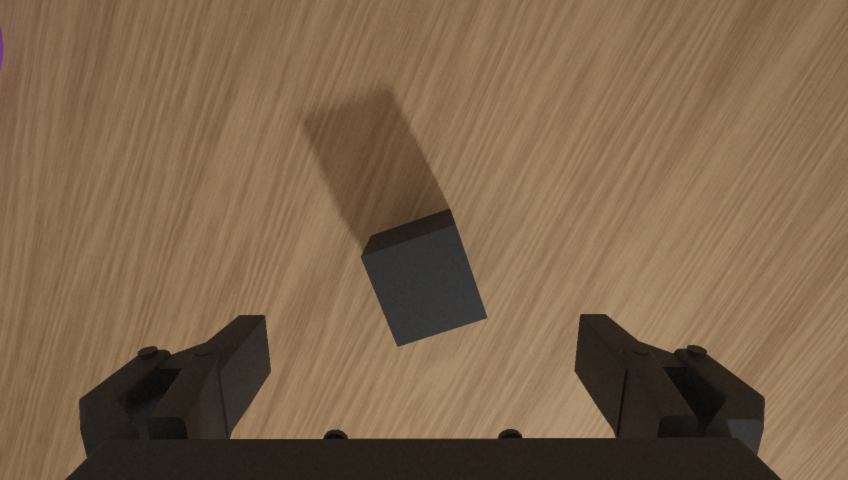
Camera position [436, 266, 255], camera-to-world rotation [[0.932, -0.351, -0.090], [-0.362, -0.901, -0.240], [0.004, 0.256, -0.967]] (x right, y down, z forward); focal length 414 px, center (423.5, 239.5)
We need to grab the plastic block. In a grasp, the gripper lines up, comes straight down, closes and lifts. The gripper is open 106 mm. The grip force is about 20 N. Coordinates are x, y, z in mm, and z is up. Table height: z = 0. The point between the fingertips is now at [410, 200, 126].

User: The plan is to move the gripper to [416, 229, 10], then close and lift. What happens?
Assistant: A finger catches its edge, and pushes it aside.

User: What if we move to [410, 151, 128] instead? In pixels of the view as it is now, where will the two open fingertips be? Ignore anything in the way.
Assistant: [326, 459] and [615, 458]

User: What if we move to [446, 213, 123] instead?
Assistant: [348, 272] and [664, 272]
